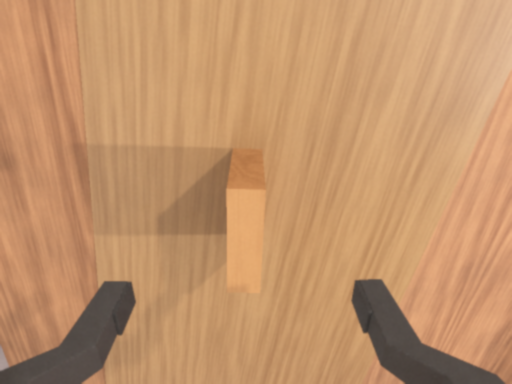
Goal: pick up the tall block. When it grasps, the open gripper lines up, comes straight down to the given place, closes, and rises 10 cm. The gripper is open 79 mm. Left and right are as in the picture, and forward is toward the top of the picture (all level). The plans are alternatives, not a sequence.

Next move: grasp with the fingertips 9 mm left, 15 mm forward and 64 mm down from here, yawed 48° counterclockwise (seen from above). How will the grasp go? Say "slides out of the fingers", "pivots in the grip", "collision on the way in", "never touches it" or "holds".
slides out of the fingers

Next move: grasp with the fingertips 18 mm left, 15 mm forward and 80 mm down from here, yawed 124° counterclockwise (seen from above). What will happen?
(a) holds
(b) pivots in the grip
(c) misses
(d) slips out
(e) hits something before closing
e

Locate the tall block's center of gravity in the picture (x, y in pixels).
(245, 216)

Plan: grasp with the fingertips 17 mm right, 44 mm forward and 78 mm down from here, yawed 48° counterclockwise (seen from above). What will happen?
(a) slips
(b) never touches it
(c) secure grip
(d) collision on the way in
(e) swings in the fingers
d

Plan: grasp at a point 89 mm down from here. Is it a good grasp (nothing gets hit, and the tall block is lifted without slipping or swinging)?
Yes

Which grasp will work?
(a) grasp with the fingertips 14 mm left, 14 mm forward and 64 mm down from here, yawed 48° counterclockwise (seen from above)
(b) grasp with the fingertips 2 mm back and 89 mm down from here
(b)

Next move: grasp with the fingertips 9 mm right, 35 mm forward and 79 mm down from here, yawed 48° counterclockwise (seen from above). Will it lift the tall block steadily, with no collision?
No

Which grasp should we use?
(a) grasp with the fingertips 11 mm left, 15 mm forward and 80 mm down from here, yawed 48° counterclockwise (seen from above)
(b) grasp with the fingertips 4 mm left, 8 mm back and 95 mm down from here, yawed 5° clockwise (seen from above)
(b)
